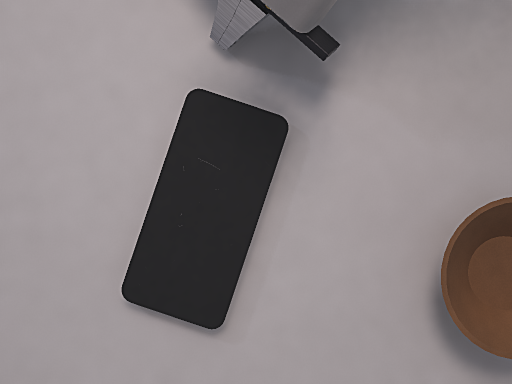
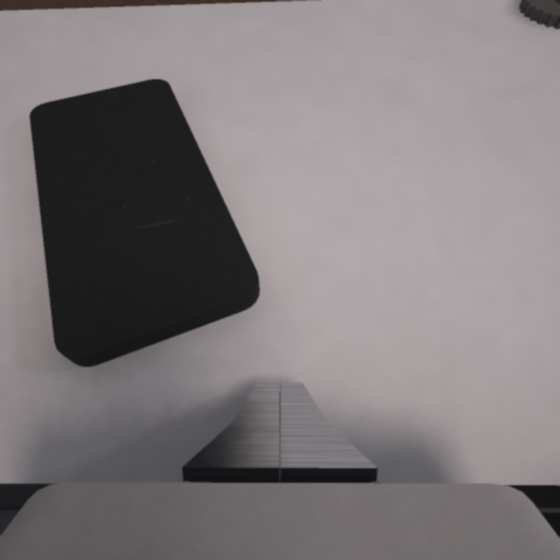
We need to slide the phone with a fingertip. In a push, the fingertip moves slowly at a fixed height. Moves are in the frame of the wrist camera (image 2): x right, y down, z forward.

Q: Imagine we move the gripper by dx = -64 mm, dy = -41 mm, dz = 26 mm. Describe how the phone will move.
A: It slides, and turns clockwise by about 15° (seen from above).
